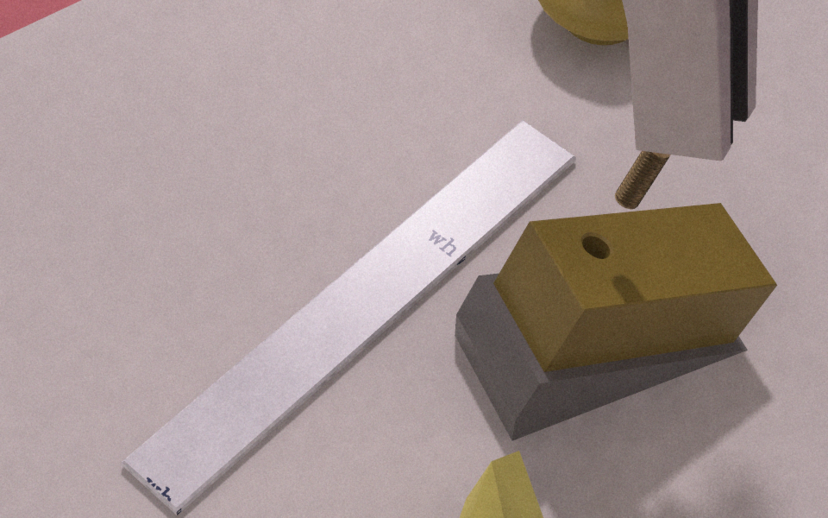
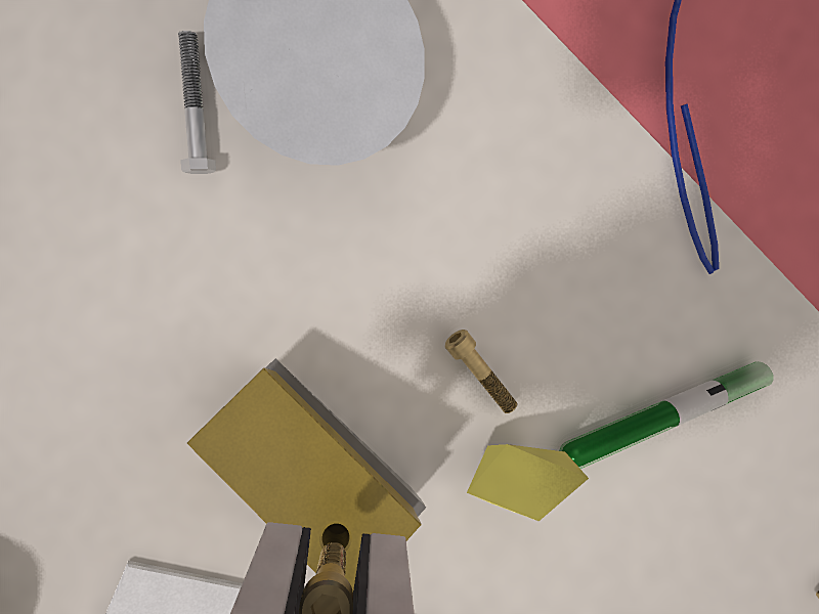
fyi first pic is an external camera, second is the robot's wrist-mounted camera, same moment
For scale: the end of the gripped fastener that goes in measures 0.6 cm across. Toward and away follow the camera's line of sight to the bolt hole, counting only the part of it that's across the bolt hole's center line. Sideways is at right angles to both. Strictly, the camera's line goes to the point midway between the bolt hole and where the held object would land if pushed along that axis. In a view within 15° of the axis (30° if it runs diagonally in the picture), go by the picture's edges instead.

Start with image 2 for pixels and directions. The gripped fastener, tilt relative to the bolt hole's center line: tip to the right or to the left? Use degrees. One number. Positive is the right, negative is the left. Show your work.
Tip at (333,555)
30 mm back along its center line: (327,601)
If it were straight, that would be at (326,602)
The difference has a component of 0.2 px to the right
At about 5.69 px/mm, that's 0.2 / 5.69 = 0.0 mm
Its back end leans asin(0.0 / 30) = 0° that way
Final answer: 0
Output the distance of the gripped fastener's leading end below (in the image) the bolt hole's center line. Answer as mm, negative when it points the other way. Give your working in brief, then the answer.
Tip at (333,555), bolt hole at (335,538)
Gap along the axis ≈ 15.3 mm
Pushed straight in, it lands at (335,538)
Its miss has a component of 0.2 px toward the bottom of the picture
Scale that way ≈ 4.1 px/mm
Offset = 0.2 / 4.1 = 0.0 mm
Final answer: 0.0
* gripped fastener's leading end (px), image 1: (626,200)
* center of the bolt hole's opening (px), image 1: (597,245)
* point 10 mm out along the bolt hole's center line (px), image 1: (616,216)
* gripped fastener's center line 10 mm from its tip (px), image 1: (645,169)
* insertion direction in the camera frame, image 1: [-0.34, 0.66, 0.67]
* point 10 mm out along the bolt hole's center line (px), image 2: (334,548)
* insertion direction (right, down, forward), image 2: [-0.10, 0.16, 0.98]
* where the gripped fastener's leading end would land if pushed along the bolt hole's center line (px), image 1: (597,245)
